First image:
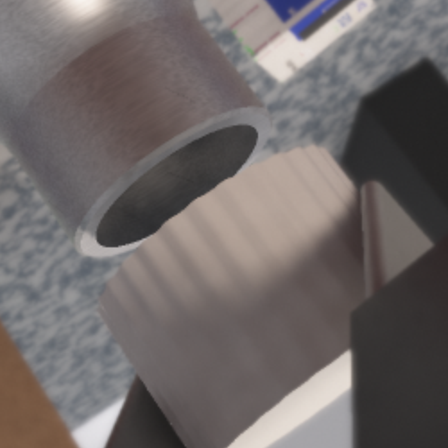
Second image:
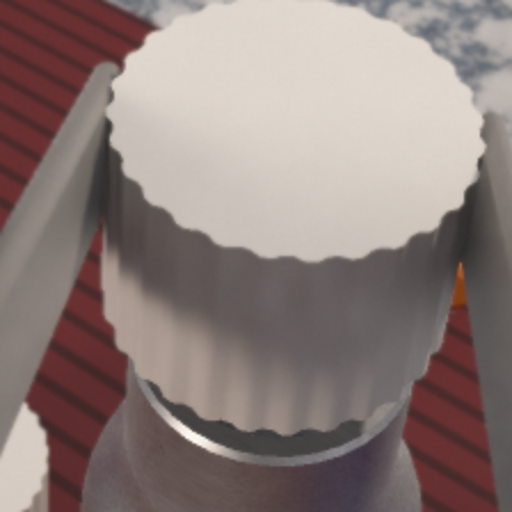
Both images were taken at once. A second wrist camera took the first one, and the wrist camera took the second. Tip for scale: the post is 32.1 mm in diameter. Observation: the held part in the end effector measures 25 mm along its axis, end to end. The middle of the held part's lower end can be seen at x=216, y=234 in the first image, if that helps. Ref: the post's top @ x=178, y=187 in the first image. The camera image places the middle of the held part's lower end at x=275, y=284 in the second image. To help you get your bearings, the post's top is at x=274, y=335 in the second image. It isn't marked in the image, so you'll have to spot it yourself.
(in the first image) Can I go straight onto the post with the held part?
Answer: Yes. It's lined up and straight, so slide it straight on.
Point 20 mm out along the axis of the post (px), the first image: x=263, y=306
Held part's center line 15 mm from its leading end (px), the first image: x=281, y=325
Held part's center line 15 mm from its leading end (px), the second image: x=288, y=186
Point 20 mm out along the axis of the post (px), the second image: x=290, y=208
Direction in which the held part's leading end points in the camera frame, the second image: [-0.09, 0.82, 0.57]
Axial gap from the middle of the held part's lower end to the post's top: 8.5 mm
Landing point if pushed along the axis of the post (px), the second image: x=269, y=336
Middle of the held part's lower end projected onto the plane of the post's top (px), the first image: x=180, y=184
